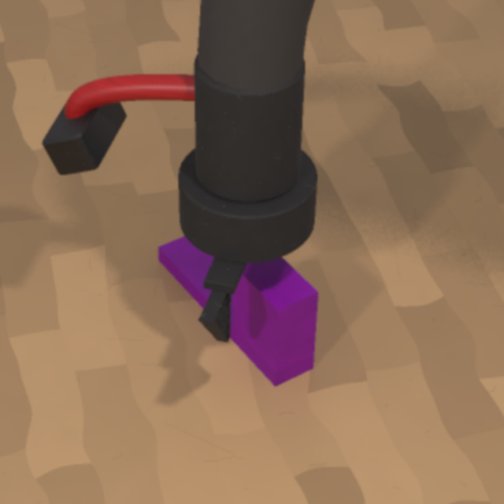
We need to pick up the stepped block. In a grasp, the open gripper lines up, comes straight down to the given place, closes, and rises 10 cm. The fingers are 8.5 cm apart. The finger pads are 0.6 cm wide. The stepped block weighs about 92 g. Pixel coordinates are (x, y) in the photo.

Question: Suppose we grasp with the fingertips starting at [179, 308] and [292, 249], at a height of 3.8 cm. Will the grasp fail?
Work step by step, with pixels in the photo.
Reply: Way in: clear.
Between the pads: nothing. They close 0.8 cm to the side of it.
Answer: Yes
